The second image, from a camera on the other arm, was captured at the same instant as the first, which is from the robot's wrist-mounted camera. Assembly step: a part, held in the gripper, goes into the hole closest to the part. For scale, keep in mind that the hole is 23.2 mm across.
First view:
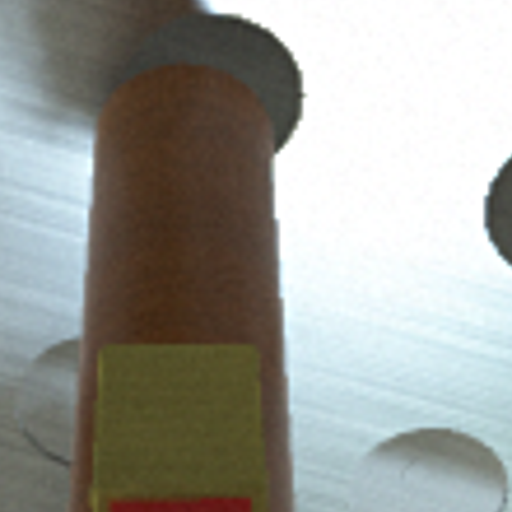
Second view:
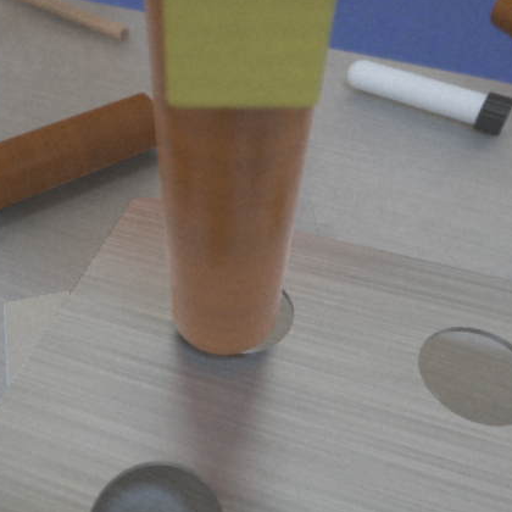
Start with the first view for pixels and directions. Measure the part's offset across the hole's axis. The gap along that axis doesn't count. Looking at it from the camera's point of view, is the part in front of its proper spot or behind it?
behind
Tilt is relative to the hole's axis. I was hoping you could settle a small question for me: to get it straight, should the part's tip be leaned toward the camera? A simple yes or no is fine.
No
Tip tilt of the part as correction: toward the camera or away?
As correction, the tip should be tilted 6° away from the camera.
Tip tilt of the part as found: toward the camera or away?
As found, the tip is tilted 6° toward the camera.
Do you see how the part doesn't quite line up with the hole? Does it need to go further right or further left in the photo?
It needs to go further right.
